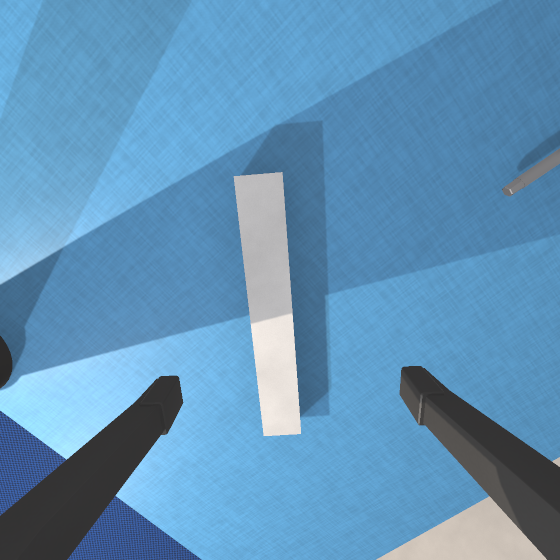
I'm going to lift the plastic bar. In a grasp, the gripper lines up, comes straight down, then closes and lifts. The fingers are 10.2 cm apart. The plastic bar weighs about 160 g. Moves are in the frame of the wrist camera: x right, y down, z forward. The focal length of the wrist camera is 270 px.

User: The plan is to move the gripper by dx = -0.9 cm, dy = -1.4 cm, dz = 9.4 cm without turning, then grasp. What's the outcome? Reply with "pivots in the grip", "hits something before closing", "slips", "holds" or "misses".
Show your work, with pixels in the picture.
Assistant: Open fingertips: [211, 326] and [337, 321]
Their height above the table: 2.8 cm
Way in: clear.
Between the pads: nothing. They close 0.7 cm short of it.
Answer: misses

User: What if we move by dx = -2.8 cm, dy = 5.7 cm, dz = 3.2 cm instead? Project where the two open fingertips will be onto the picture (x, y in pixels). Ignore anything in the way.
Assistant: [153, 463] and [327, 457]

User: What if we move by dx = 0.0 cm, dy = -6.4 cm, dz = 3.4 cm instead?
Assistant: [202, 258] and [374, 250]

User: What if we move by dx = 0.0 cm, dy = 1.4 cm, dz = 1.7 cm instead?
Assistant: [193, 403] and [385, 395]
